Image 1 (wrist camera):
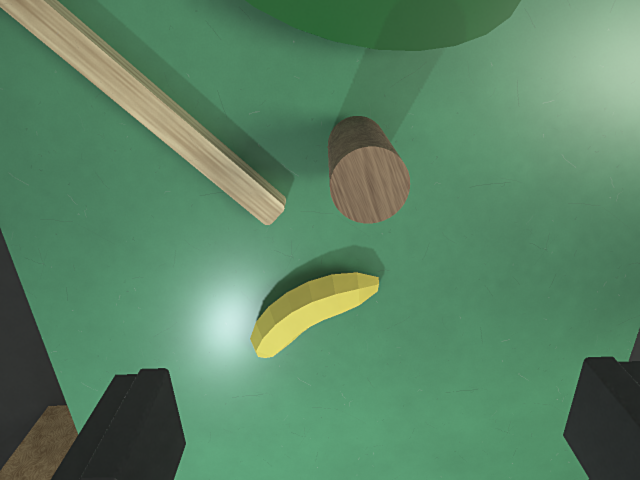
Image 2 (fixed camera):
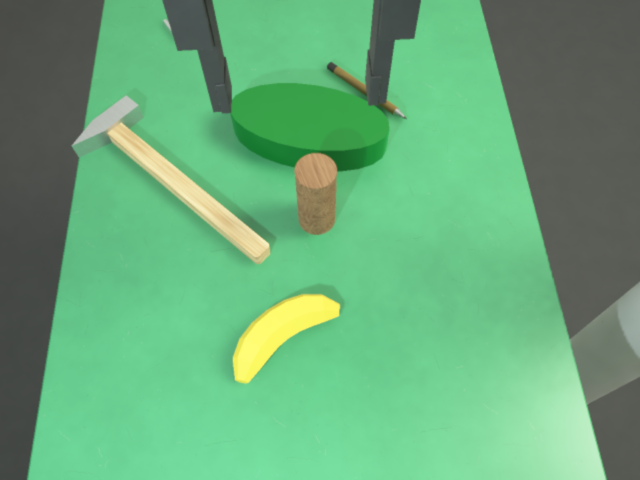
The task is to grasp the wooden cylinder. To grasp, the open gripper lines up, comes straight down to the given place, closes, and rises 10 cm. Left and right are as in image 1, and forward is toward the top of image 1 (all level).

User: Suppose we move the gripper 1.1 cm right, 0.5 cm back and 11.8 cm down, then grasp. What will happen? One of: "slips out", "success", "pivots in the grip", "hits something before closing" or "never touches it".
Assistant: never touches it
